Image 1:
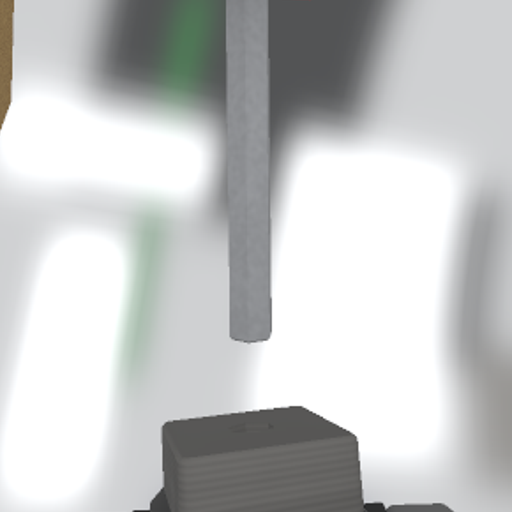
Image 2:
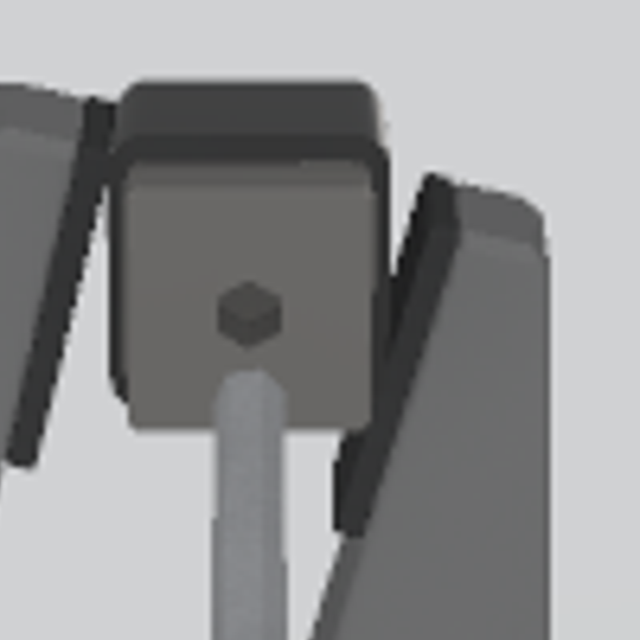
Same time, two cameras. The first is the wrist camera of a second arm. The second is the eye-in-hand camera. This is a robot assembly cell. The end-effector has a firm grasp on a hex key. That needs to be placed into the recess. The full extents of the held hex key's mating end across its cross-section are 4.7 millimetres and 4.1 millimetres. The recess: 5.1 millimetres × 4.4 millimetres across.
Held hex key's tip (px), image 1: [251, 337]
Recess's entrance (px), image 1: [250, 427]
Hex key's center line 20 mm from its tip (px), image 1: [248, 143]
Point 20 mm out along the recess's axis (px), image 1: [239, 235]
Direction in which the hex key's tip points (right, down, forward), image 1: [0.01, 1.00, 0.02]
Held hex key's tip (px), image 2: [249, 394]
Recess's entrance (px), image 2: [248, 315]
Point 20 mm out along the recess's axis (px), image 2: [248, 419]
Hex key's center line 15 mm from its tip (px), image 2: [249, 525]
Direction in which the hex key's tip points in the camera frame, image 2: [0.00, -0.64, 0.77]
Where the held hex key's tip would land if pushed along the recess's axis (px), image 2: [249, 347]
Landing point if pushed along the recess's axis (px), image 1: [257, 432]
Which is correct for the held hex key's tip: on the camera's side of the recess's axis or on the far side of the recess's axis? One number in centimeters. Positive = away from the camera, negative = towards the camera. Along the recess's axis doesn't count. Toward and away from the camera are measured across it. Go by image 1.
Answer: -0.2
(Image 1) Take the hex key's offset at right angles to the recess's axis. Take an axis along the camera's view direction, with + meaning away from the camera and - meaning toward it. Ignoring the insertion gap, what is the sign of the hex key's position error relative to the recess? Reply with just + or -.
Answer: -
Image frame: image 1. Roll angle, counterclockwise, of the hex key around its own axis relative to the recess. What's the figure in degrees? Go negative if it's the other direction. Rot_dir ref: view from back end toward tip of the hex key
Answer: -21
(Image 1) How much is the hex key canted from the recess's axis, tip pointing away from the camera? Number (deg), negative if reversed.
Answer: 13
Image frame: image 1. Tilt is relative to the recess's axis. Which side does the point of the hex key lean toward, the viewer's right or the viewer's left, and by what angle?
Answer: The viewer's left, 3°
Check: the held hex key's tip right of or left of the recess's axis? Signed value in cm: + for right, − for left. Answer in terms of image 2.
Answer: 0.0
